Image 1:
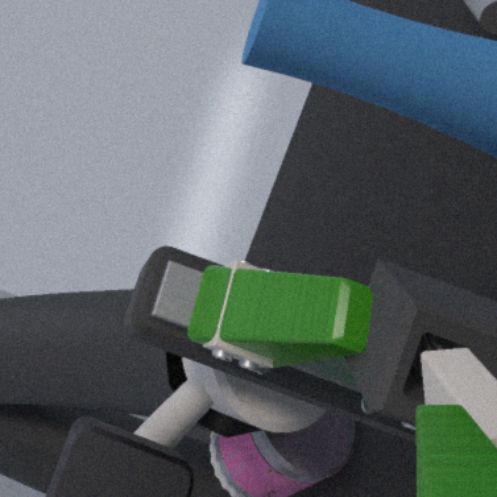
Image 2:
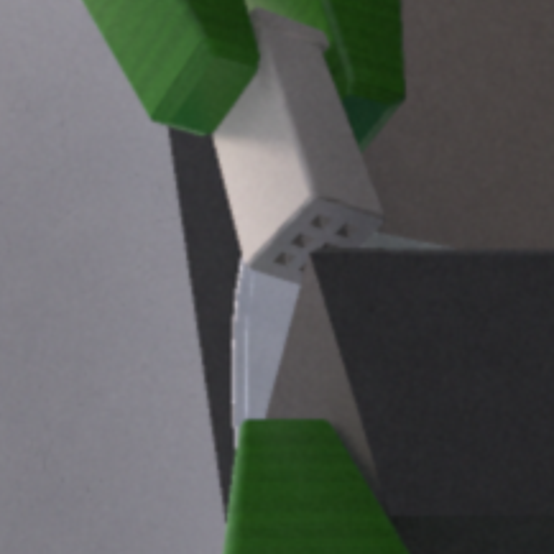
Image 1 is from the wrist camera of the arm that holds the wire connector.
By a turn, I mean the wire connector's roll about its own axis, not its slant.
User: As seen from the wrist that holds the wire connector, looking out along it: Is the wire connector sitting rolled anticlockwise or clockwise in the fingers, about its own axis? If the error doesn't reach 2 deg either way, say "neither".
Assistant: anticlockwise
